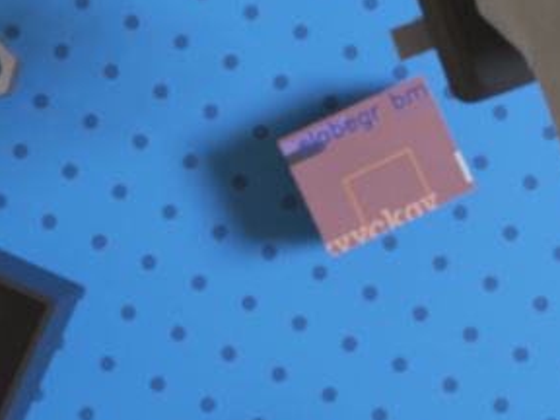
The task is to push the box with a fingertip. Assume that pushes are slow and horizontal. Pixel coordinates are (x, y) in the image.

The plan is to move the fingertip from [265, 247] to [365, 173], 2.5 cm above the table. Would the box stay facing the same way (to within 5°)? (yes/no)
yes
